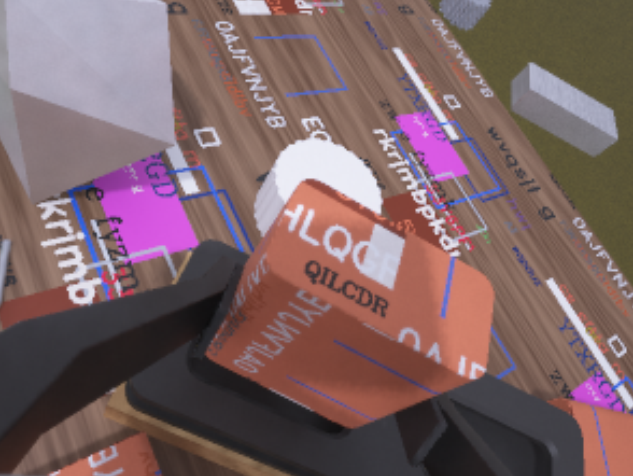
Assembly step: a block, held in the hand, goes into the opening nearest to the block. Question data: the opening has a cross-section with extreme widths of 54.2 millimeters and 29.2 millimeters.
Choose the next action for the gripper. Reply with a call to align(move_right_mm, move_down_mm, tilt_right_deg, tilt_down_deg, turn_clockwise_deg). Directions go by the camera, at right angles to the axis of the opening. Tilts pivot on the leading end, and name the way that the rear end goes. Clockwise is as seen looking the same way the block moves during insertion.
align(-0.2, -0.3, 0, 1, -3)

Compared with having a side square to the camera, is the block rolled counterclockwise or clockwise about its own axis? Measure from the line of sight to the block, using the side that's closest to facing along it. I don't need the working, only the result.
counterclockwise

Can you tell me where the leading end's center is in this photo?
(295, 352)

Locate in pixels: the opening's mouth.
(282, 360)

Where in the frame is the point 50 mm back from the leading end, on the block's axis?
(378, 283)

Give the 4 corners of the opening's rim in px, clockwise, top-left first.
(223, 286), (365, 354), (345, 438), (186, 368)

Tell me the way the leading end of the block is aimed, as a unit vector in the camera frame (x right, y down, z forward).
[-0.39, 0.48, 0.79]

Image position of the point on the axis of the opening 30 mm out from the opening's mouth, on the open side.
(321, 330)

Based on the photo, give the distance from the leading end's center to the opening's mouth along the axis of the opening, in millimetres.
10.7 mm

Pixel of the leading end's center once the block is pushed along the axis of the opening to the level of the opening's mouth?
(283, 361)
